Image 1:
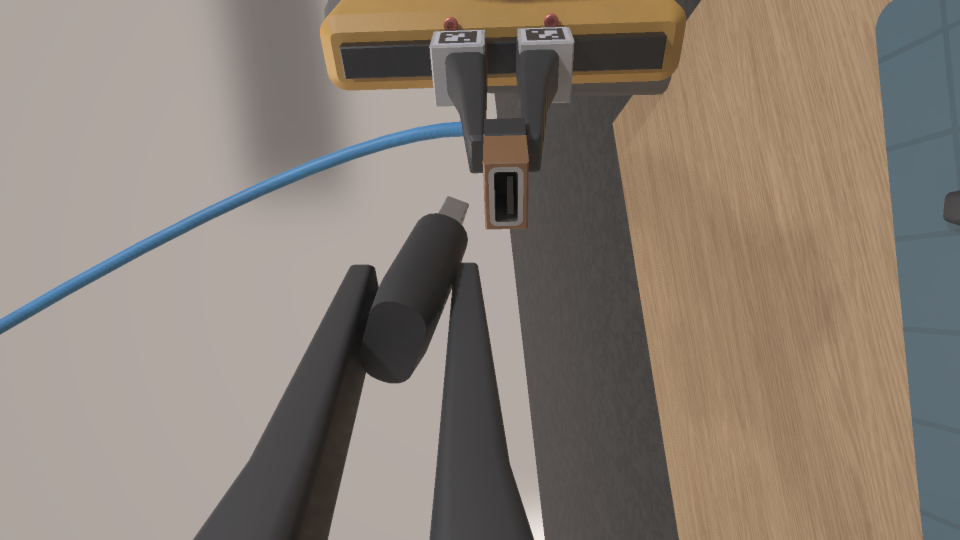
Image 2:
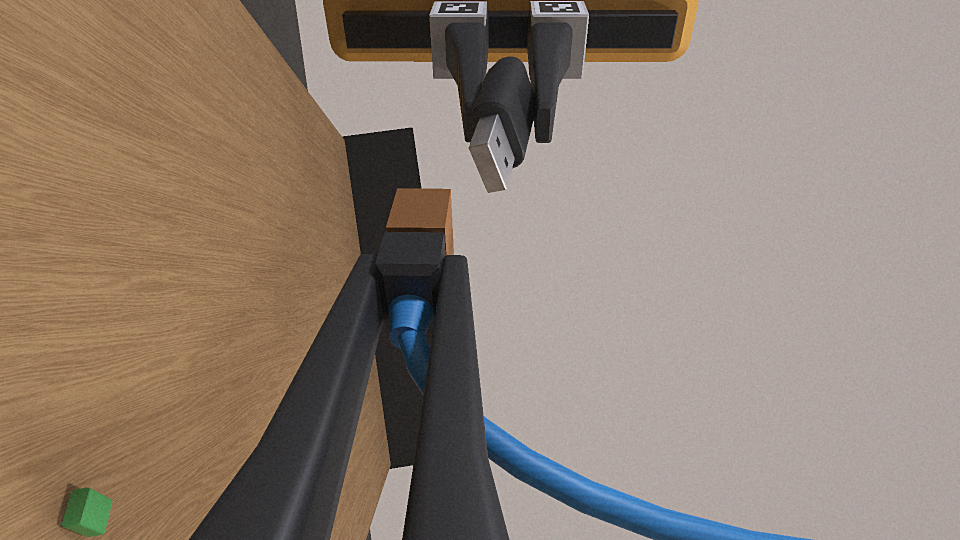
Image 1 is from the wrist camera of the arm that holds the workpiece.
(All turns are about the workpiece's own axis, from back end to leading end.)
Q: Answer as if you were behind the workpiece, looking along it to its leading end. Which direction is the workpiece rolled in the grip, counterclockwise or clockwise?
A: clockwise

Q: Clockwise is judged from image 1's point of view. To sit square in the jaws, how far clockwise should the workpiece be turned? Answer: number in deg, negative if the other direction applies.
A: -19.7

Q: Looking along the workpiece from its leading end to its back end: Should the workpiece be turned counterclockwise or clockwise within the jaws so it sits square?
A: clockwise
